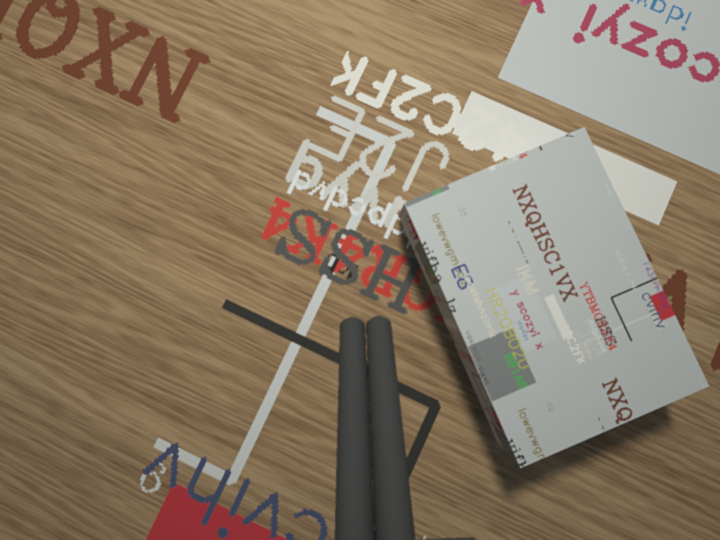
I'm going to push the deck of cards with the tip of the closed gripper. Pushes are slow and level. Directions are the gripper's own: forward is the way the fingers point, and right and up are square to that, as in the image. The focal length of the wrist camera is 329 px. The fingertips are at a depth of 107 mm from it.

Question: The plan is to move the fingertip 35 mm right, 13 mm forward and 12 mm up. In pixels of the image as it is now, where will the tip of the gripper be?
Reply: (470, 270)

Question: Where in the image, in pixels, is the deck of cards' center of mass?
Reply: (538, 292)

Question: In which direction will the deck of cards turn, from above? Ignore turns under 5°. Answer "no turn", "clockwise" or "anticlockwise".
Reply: clockwise

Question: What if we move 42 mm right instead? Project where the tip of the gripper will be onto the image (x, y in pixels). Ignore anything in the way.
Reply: (495, 325)

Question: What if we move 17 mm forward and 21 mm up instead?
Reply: (362, 245)
